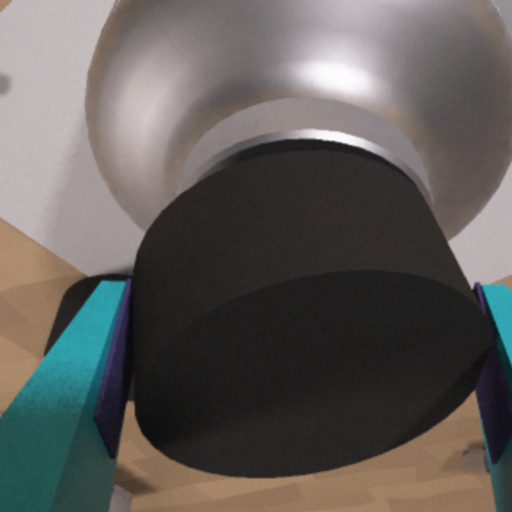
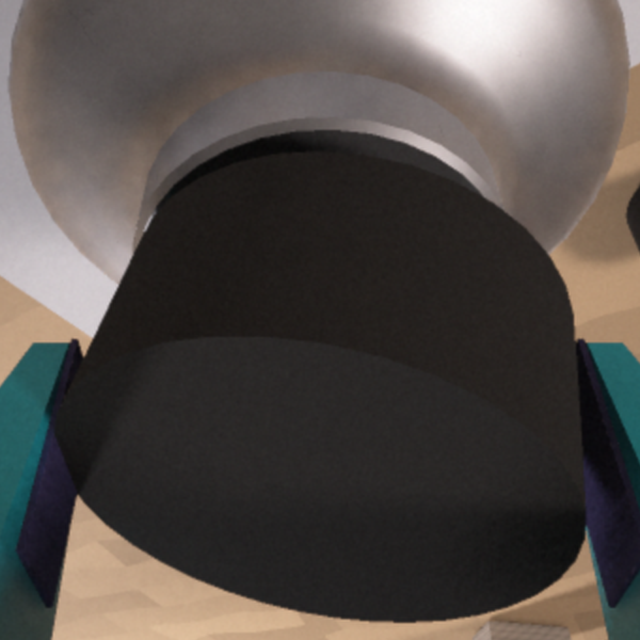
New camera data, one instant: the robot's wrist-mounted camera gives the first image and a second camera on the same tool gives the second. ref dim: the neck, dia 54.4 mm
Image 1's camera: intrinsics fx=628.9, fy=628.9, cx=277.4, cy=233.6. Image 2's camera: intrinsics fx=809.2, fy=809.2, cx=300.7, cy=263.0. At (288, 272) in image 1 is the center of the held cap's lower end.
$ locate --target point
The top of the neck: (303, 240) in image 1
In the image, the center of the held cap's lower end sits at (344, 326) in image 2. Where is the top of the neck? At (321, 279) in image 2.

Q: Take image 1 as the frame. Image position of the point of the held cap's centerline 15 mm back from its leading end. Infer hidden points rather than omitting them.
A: (303, 333)

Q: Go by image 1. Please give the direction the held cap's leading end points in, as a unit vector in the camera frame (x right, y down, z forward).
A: [-0.17, -0.69, 0.71]

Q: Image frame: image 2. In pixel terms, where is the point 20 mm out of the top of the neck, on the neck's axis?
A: (324, 392)

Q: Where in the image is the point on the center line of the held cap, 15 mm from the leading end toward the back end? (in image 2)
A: (326, 417)

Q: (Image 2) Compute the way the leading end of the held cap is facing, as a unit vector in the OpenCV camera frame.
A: [0.19, -0.70, 0.69]

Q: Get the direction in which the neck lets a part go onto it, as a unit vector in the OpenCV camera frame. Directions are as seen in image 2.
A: [0.00, -0.70, 0.71]

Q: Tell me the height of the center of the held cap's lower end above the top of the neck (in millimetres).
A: 9

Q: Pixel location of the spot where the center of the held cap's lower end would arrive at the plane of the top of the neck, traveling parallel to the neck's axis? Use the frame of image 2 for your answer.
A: (342, 280)

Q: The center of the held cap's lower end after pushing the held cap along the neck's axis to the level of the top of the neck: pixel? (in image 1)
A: (288, 240)

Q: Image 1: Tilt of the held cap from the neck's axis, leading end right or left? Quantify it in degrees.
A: 11° left

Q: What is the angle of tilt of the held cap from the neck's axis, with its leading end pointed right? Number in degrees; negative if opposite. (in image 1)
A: -11

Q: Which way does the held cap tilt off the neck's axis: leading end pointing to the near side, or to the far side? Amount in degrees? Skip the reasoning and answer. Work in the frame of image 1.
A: 0°

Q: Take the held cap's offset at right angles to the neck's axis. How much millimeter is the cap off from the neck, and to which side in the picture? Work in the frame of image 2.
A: 3 mm to the right
